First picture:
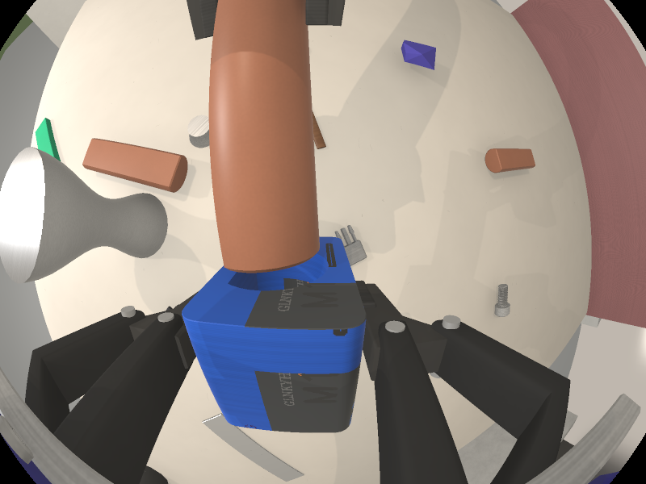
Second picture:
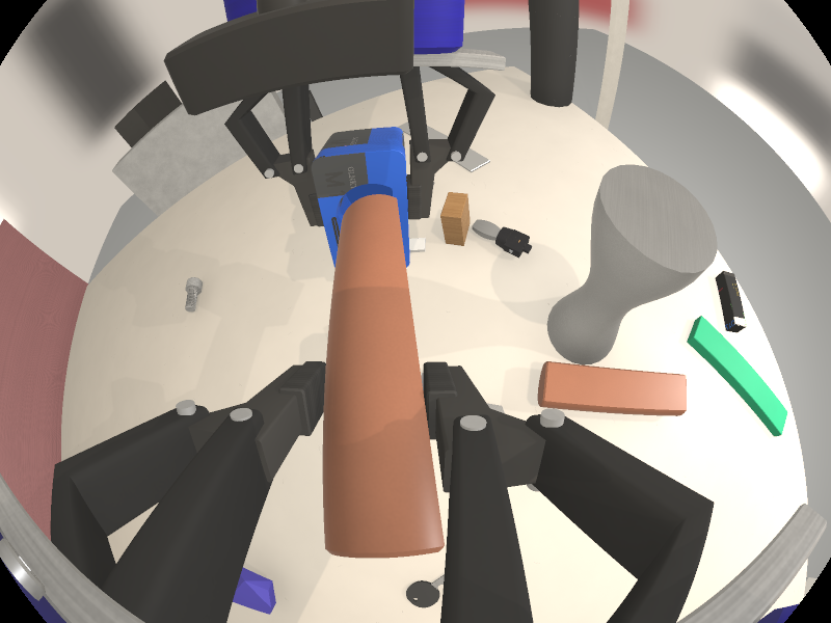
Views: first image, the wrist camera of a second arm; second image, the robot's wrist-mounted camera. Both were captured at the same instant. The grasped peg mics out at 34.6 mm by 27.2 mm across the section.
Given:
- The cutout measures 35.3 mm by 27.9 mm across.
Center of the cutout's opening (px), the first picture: (273, 264)
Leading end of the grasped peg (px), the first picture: (267, 253)
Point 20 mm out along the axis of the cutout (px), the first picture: (269, 201)
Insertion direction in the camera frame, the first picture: [0.00, 0.96, 0.28]
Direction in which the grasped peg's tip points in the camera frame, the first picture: [0.05, 0.96, 0.27]
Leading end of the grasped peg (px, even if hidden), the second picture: (378, 225)
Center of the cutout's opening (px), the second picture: (372, 216)
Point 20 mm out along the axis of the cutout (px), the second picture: (370, 241)
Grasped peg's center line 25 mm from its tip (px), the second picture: (378, 258)
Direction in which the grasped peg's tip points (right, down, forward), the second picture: [-0.11, -0.76, 0.65]
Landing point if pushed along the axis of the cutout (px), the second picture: (378, 222)
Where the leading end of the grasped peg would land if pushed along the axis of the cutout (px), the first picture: (268, 260)
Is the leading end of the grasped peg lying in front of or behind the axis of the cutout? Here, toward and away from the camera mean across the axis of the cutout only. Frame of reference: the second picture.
Behind
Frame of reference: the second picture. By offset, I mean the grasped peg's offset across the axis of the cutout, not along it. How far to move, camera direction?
2.9 mm toward the camera.
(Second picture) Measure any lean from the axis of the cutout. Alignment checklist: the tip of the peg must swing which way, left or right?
right
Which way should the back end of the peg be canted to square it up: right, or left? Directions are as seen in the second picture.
It should be canted left.
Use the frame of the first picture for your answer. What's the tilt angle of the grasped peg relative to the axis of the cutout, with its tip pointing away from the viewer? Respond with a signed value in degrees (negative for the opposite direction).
-1
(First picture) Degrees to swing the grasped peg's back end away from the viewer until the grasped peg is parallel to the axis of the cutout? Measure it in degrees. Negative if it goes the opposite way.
-1
